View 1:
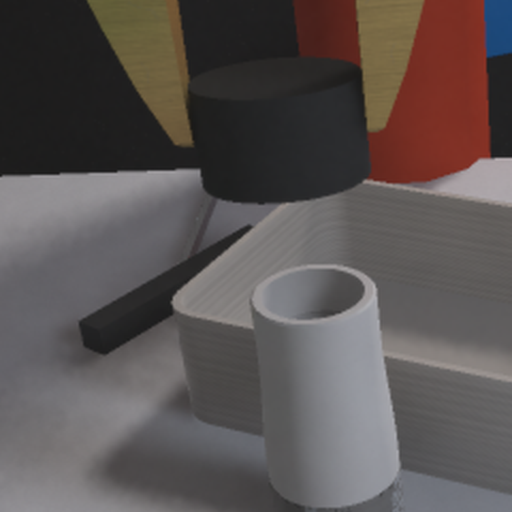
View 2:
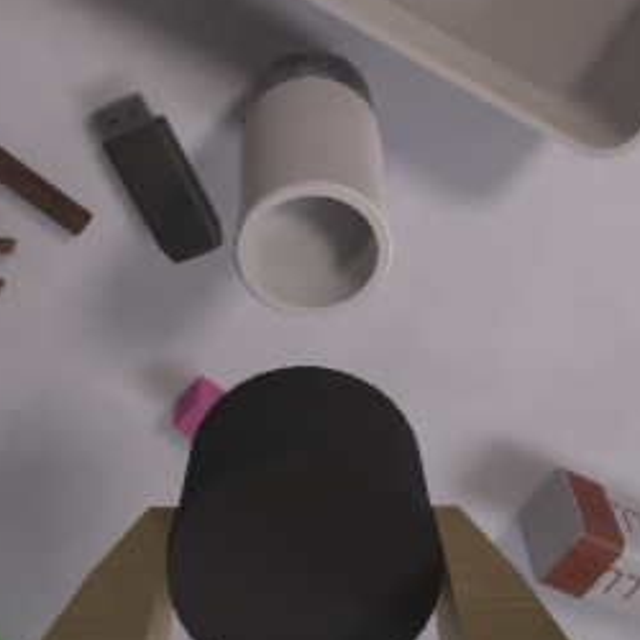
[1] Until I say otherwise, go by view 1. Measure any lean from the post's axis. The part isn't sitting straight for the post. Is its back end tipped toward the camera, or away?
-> Away

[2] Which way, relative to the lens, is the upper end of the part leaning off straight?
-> Away from the lens

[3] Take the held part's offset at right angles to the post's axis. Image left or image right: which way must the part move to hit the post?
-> Image right

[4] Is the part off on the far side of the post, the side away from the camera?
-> No
